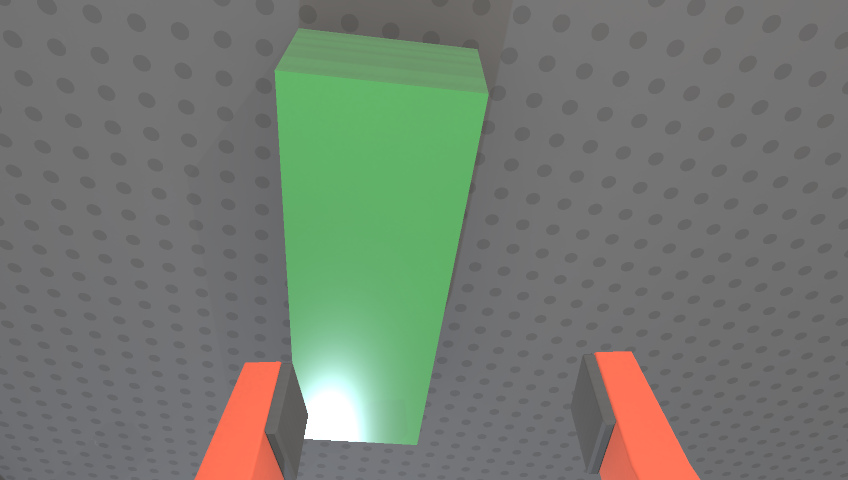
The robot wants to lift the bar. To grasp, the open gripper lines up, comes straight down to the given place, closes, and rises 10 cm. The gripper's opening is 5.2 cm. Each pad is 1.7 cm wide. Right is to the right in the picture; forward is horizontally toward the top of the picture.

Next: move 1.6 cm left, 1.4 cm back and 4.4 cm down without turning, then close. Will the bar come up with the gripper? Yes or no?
Yes

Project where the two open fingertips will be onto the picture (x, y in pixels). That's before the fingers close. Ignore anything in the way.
(276, 284) and (467, 278)
